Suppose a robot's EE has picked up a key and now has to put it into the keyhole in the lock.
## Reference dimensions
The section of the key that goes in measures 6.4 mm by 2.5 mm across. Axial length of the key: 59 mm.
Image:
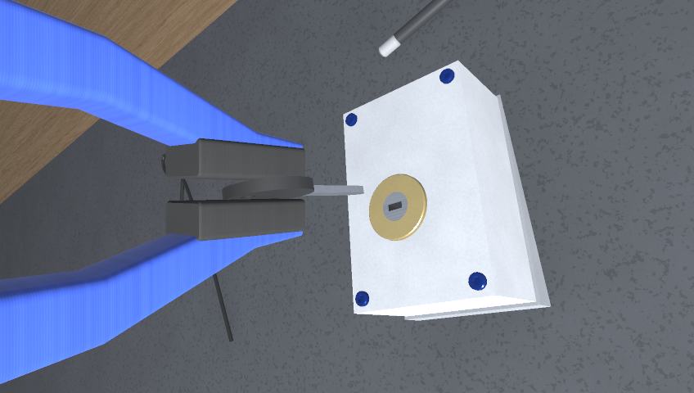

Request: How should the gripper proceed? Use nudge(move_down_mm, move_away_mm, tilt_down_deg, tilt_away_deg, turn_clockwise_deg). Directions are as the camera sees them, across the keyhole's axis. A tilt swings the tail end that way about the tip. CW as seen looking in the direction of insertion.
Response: nudge(1.2, -0.7, -12, 6, -5)

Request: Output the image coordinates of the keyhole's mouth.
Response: (395, 206)

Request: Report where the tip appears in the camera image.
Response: (361, 190)

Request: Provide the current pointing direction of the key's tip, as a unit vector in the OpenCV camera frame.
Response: [0.63, 0.00, 0.78]

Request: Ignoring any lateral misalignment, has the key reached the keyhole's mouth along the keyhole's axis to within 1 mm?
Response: no

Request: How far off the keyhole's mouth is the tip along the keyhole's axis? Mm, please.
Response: 22.3 mm

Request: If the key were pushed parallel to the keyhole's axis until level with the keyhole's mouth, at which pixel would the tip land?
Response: (394, 203)

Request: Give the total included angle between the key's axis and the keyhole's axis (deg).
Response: 13.7
